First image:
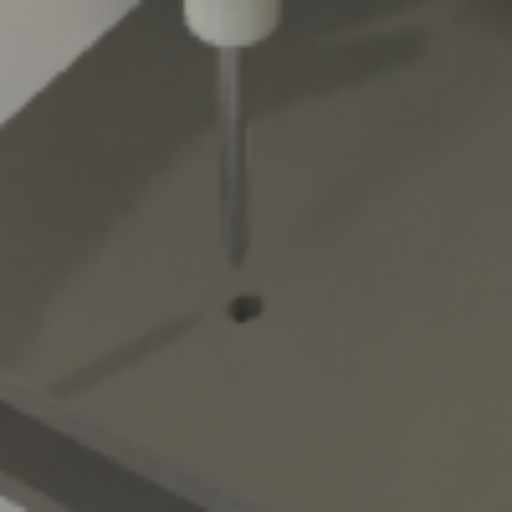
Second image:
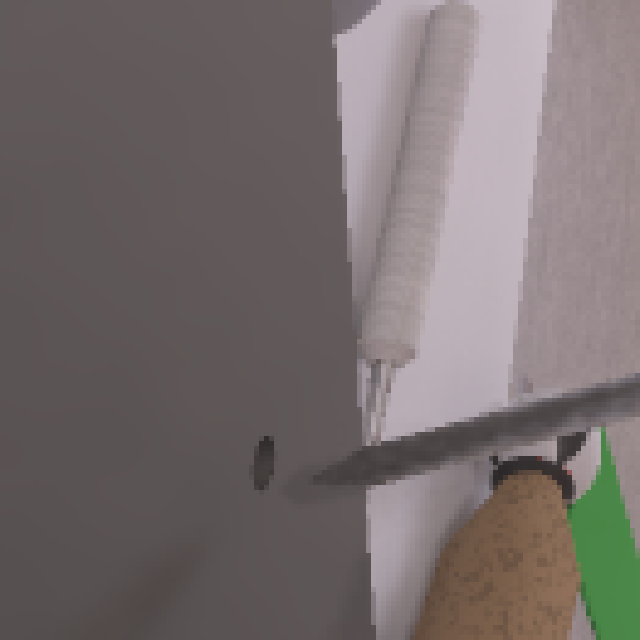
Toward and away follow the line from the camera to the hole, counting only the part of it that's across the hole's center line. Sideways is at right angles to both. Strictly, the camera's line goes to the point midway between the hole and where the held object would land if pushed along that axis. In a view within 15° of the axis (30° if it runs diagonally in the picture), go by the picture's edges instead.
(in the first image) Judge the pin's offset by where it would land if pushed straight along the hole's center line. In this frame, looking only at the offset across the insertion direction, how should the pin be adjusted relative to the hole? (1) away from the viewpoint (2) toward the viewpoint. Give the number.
2
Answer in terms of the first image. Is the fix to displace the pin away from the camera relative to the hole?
No
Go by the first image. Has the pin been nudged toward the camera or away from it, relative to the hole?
Away from it
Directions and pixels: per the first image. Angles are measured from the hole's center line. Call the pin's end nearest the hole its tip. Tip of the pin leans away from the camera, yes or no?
Yes
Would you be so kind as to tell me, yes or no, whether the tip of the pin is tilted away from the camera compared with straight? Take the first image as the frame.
Yes
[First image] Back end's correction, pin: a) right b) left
b
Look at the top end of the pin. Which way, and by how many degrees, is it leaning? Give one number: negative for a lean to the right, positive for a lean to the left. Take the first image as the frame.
-11°
